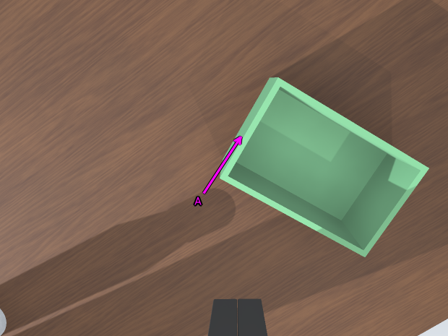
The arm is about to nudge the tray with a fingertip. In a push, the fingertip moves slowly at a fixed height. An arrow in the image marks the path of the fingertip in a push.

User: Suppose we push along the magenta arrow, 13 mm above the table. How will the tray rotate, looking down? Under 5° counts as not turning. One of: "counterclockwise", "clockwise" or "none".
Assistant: clockwise
